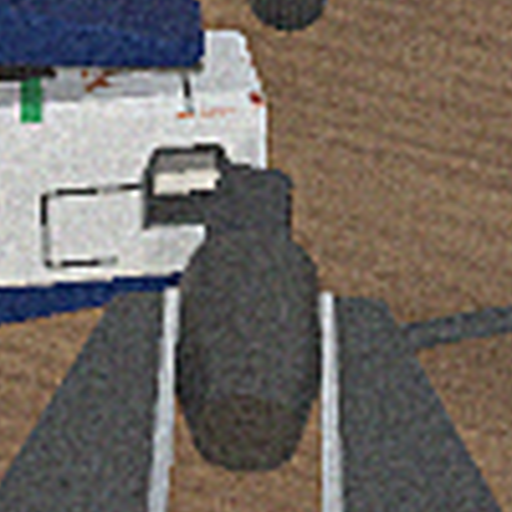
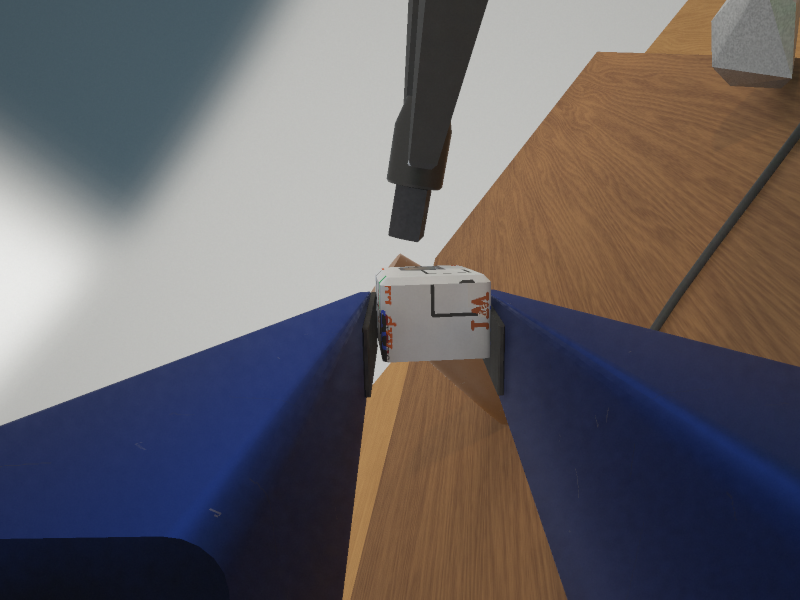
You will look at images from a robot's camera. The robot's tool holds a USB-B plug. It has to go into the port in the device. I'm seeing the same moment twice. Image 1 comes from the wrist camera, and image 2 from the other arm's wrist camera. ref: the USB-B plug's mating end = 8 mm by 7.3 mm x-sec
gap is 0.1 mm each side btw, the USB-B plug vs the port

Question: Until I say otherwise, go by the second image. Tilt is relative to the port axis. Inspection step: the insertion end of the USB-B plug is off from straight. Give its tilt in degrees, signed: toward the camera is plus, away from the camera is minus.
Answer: -8°

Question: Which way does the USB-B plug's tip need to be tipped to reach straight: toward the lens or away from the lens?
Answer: Toward the lens, by 8°.

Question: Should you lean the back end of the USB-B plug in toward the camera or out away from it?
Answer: away

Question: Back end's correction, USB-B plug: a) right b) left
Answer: b

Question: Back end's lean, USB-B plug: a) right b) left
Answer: a

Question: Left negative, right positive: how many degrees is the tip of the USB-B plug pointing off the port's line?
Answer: -11°

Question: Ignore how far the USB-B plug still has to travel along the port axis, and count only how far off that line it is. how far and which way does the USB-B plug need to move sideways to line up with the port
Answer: 3.2 mm right

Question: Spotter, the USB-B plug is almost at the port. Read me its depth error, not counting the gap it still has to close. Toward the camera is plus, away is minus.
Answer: -5.5 mm

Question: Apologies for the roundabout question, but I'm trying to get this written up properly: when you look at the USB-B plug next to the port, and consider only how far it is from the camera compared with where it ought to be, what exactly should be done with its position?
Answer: Move it closer to the camera
